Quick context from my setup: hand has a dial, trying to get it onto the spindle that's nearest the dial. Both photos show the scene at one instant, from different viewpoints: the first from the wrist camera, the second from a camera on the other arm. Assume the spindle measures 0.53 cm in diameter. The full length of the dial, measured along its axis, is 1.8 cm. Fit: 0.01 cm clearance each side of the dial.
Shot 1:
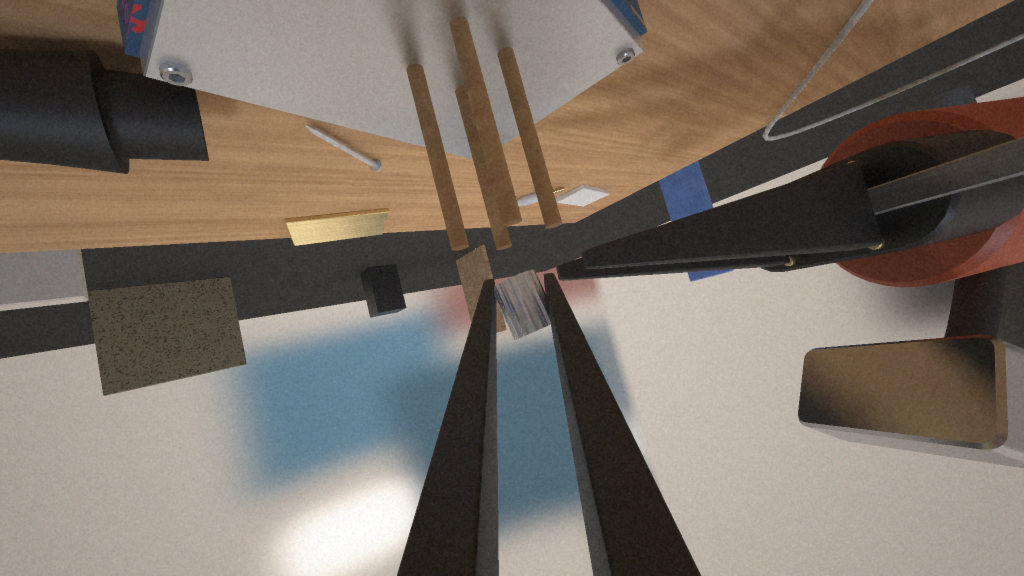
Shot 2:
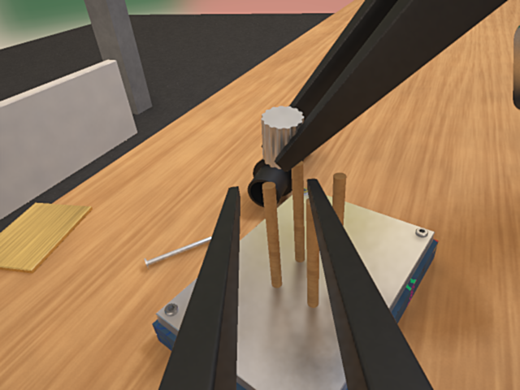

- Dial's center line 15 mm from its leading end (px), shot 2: (282, 123)
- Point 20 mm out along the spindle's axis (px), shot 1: (519, 303)
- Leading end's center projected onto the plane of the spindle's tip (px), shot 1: (503, 243)
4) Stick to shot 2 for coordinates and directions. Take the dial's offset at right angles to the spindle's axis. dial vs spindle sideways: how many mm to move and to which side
6.1 mm, left
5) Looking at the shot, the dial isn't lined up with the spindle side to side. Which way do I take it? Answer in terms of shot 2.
Left
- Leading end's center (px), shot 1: (513, 279)
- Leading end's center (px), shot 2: (282, 156)
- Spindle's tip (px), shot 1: (504, 247)
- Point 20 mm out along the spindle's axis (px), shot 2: (265, 141)
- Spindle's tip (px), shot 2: (268, 185)
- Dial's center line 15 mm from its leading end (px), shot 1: (532, 322)
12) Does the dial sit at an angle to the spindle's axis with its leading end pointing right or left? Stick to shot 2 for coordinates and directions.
Left
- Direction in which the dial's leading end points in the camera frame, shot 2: [0.04, 0.72, 0.69]
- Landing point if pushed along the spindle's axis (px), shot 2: (283, 182)
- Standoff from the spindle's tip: 1.22 cm
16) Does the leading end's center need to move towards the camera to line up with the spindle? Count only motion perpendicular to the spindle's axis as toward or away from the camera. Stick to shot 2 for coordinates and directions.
Yes
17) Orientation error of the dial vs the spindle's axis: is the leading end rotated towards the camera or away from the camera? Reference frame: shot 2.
Away
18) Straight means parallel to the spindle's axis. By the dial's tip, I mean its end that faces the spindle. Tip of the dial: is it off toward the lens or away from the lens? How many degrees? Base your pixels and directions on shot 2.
Away from the lens, 9°
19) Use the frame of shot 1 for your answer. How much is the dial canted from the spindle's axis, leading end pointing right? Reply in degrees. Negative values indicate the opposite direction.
-9
